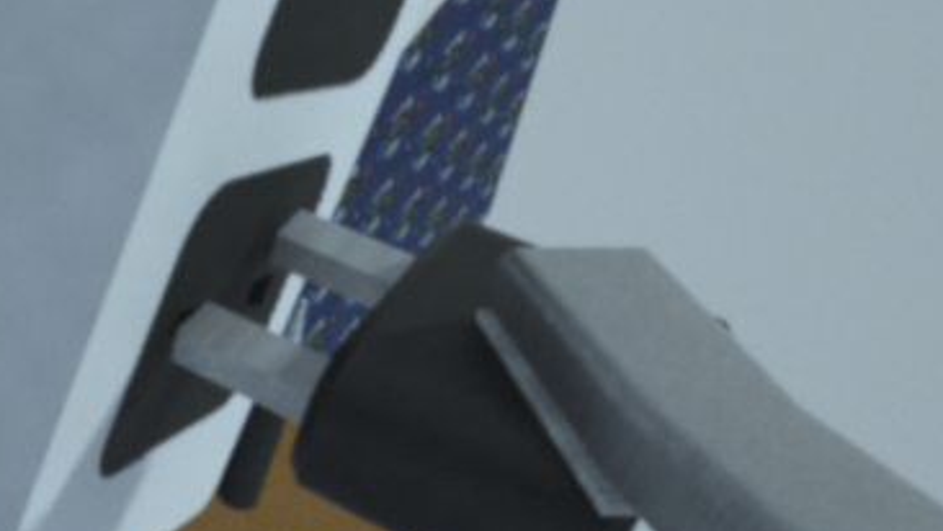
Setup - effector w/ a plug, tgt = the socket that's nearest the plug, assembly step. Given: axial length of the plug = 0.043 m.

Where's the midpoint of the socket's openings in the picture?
(222,310)

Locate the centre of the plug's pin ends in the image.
(235,279)

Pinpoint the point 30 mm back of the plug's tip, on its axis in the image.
(523,410)

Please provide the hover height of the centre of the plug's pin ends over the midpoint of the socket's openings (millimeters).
1 mm

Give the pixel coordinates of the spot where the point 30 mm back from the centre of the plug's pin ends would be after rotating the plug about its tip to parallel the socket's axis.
(523,410)

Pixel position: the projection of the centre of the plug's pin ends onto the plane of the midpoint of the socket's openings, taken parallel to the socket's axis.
(223,273)

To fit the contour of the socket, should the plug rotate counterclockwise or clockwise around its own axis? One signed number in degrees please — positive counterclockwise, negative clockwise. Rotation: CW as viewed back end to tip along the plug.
-21

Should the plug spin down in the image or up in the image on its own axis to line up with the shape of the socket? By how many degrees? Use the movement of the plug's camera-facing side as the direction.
up, 21°

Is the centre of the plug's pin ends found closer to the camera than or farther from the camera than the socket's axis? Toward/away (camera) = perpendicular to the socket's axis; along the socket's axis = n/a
closer

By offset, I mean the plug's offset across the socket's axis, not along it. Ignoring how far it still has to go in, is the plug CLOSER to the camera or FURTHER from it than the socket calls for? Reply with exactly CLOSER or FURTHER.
CLOSER
